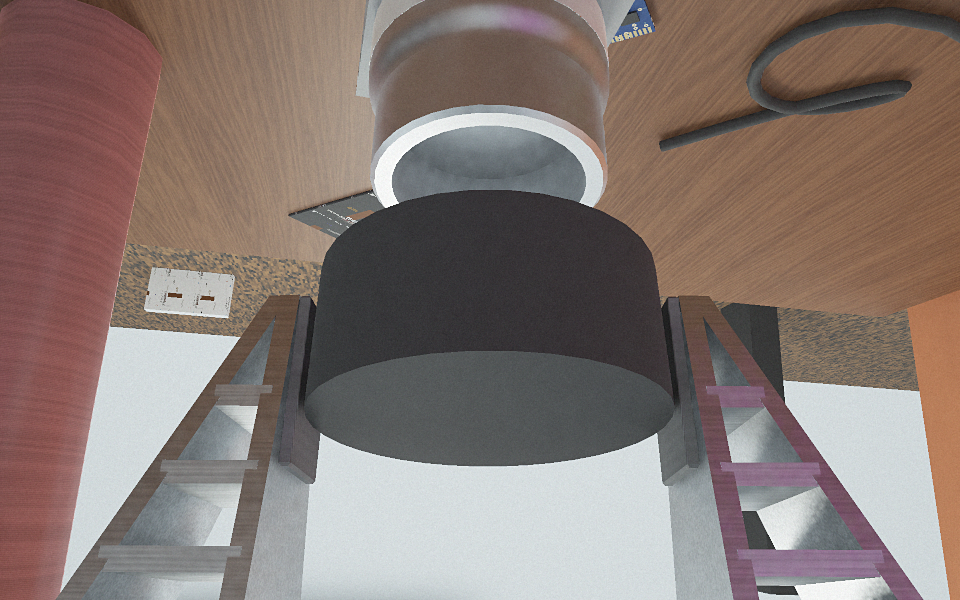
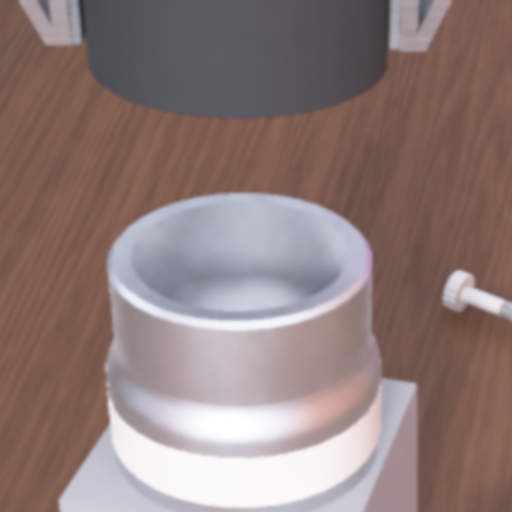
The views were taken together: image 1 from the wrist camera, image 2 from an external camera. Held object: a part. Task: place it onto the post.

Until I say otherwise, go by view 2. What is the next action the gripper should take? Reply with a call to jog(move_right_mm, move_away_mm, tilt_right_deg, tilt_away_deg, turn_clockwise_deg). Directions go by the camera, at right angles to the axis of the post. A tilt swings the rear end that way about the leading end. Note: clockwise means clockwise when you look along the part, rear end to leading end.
jog(-1.0, -16.4, -1, -3, 0)
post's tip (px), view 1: (488, 189)
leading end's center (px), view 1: (488, 287)
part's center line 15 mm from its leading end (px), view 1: (488, 372)
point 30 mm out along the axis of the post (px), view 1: (488, 322)
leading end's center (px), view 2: (239, 60)
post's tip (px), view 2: (240, 253)
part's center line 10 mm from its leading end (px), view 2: (237, 6)
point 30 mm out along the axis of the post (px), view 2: (234, 103)
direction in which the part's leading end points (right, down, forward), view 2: [-0.04, 0.83, 0.56]
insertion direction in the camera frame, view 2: [-0.03, 0.80, 0.60]
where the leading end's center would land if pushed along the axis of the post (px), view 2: (244, 210)
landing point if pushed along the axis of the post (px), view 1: (488, 138)
